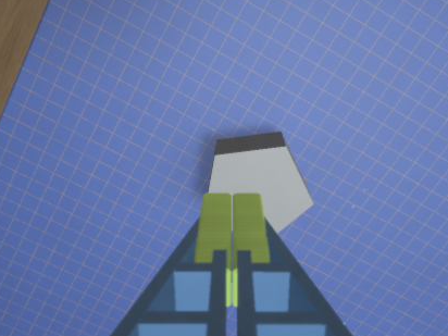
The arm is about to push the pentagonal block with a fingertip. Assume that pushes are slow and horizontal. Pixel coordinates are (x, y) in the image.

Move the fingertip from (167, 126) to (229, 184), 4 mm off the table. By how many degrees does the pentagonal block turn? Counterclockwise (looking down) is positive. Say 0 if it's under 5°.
14
